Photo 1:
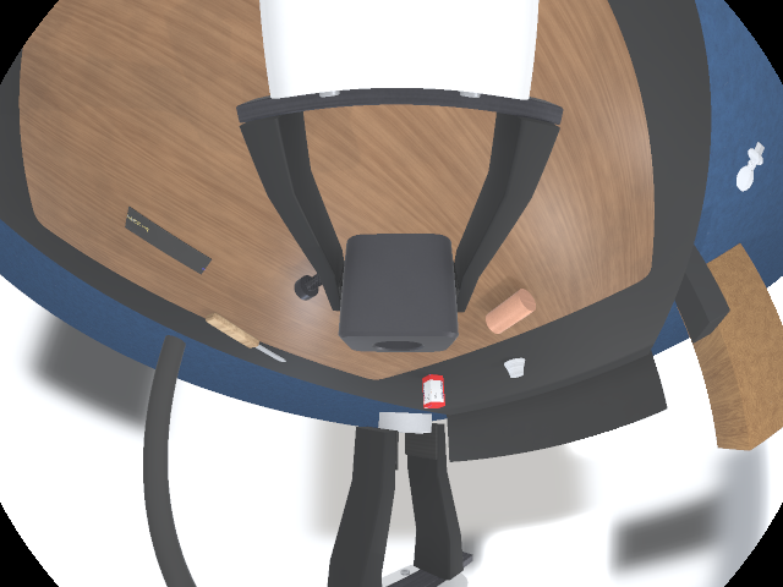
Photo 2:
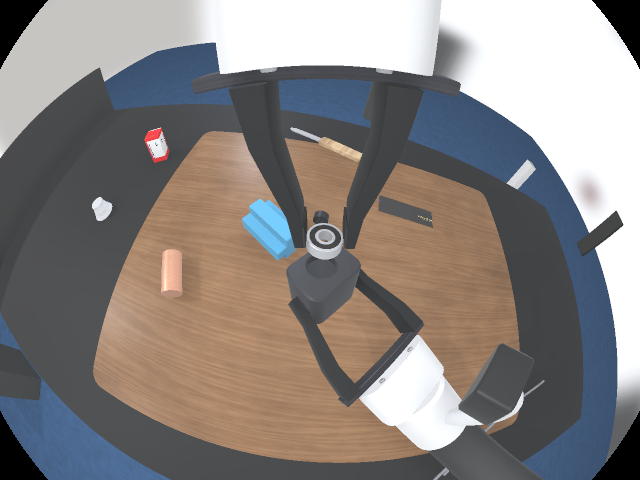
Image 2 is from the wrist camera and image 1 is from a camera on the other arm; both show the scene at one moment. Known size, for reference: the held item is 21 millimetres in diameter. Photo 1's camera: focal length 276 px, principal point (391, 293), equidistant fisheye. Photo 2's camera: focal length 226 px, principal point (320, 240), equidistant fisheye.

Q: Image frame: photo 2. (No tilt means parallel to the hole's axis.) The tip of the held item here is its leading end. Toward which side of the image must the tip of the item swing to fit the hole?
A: Right
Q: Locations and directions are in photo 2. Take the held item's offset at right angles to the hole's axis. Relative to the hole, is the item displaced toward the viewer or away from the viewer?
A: Toward the viewer
